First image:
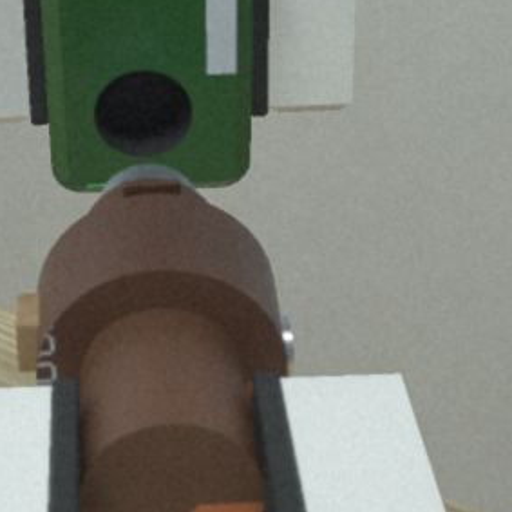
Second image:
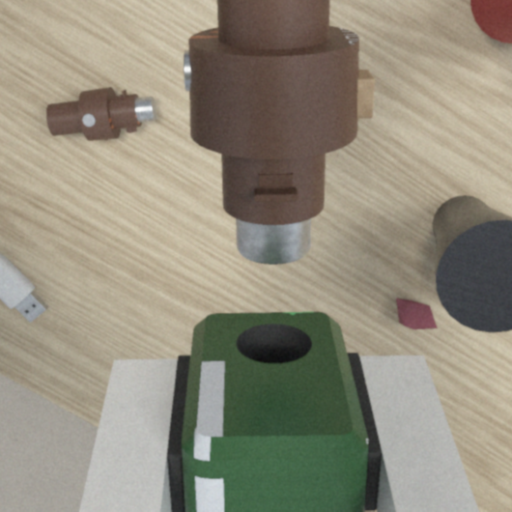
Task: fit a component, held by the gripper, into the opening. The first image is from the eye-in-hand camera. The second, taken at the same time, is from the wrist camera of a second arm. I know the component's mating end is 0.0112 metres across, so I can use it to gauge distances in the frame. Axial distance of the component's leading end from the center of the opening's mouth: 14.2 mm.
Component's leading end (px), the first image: (148, 206)
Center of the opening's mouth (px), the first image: (143, 114)
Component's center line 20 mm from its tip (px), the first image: (156, 306)
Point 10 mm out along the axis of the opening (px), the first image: (146, 156)
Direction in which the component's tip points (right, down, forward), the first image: [0.00, -0.43, 0.90]
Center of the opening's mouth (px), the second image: (274, 342)
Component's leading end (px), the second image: (273, 248)
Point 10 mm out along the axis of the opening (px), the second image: (273, 285)
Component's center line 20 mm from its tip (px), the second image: (273, 121)
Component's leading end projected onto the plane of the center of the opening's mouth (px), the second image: (273, 329)
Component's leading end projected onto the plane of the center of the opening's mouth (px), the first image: (143, 143)

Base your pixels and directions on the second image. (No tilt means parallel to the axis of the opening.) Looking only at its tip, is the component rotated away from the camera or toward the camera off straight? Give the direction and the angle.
Away from the camera, 2.3°

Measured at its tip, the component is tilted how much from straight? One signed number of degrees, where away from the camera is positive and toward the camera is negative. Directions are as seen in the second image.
+2.3°

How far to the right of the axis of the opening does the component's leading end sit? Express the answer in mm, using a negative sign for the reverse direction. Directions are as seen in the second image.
-0.1

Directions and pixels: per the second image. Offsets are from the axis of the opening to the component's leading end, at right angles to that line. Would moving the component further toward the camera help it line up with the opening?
Yes

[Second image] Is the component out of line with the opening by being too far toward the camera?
No
